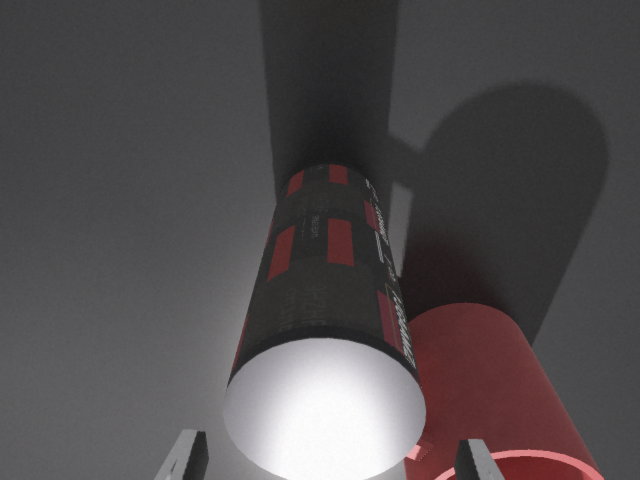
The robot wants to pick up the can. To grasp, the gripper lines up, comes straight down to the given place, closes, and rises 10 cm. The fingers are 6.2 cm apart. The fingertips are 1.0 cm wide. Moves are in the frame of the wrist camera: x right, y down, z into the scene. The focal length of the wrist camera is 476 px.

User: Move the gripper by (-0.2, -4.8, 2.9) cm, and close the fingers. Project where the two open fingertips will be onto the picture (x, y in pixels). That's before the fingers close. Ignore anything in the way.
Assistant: (223, 250) and (423, 255)

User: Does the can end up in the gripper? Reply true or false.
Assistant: false

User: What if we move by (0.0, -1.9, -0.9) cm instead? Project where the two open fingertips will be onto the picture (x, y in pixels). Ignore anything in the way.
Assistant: (198, 378) and (467, 387)

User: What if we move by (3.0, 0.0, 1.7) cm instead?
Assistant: (325, 419) and (543, 426)
